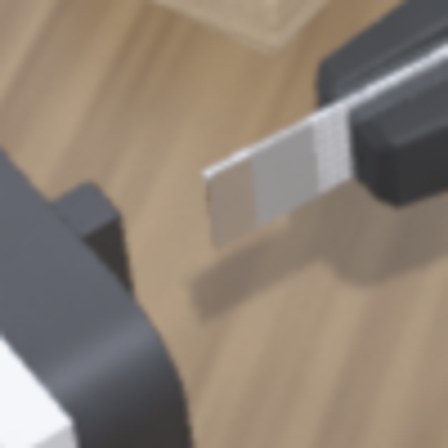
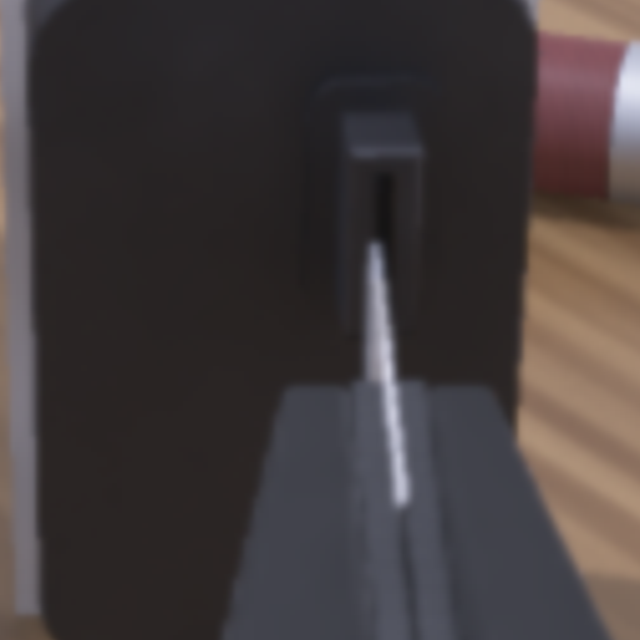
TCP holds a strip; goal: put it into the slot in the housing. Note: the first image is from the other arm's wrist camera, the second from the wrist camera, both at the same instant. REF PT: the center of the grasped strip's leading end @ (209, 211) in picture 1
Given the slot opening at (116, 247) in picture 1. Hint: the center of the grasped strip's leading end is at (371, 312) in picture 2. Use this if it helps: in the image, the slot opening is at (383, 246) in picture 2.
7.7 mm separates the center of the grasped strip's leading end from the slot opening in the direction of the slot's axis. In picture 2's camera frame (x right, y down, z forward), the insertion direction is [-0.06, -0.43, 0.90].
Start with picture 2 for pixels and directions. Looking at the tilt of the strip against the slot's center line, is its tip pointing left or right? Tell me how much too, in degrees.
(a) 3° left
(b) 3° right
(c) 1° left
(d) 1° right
b
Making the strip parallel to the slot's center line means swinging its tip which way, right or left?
left
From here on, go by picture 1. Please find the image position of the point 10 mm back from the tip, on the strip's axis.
(315, 156)
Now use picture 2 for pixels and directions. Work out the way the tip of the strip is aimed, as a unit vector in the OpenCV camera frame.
[0.00, -0.43, 0.90]
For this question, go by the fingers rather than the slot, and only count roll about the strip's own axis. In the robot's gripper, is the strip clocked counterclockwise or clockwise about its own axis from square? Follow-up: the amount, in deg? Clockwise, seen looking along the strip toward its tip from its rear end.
0°
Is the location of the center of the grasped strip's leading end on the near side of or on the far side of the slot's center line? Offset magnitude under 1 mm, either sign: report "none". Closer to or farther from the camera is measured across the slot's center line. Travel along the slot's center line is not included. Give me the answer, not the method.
none
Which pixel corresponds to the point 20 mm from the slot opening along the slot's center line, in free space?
(426, 431)
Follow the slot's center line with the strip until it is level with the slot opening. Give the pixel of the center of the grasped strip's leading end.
(357, 246)
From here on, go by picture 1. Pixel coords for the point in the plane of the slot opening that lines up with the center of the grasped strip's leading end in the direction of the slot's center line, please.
(128, 260)
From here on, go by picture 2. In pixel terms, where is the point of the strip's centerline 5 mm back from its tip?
(376, 359)
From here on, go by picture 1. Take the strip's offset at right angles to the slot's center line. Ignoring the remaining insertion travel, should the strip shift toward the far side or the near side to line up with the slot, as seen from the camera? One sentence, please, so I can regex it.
It should shift toward the far side.
